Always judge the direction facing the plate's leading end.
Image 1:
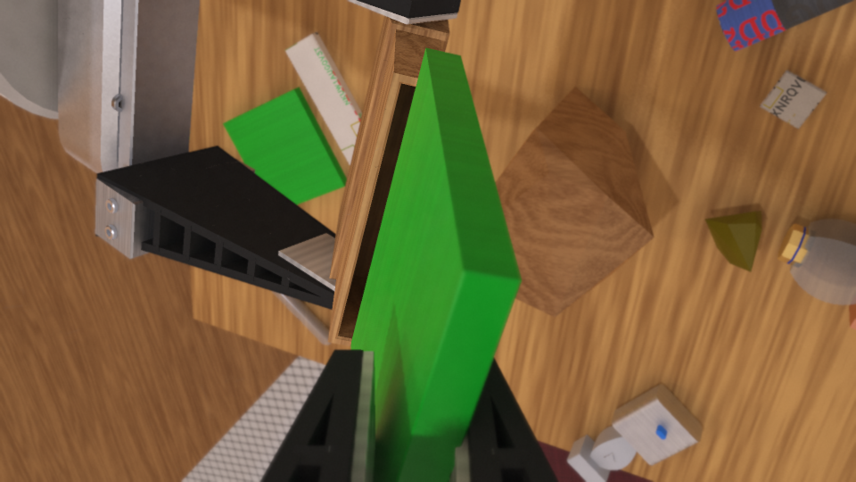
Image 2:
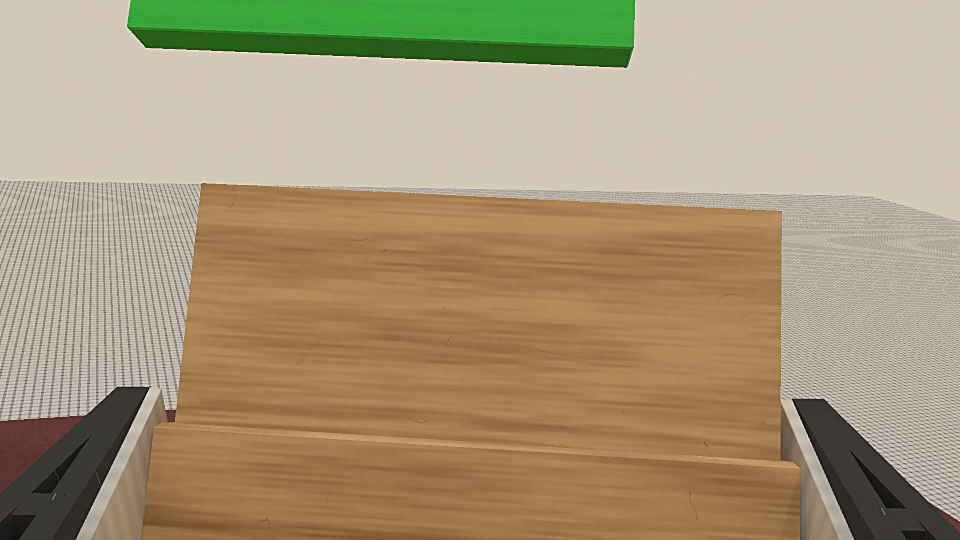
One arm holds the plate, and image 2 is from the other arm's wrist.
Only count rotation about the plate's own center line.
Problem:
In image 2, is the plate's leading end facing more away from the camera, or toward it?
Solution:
toward
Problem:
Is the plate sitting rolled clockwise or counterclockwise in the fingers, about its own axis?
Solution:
counterclockwise
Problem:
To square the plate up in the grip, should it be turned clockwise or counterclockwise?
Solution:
clockwise
